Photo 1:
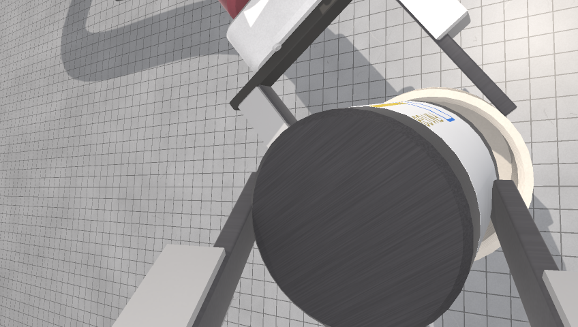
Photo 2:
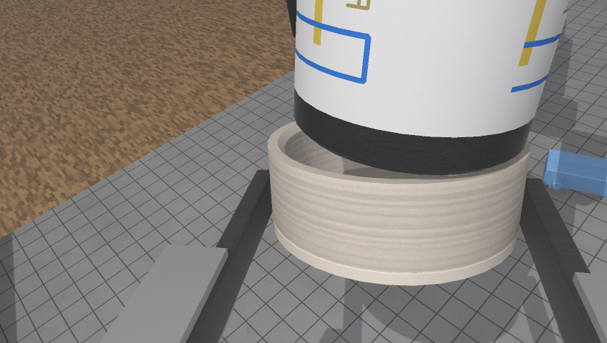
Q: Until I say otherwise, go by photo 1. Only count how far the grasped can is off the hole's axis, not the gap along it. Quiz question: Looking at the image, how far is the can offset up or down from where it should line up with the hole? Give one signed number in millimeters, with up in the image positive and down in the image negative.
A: +1.8 mm

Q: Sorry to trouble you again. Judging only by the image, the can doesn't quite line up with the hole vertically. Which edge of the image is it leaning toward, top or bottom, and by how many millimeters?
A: Top, 1.8 mm

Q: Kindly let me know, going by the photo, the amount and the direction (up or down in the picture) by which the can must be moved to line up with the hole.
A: Down, 1.8 mm

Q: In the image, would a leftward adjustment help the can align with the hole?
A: No

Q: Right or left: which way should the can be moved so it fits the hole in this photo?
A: right

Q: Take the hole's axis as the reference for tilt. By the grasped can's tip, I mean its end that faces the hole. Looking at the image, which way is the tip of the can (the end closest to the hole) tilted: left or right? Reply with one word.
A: right

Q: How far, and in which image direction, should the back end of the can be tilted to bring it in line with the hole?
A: 10° to the right
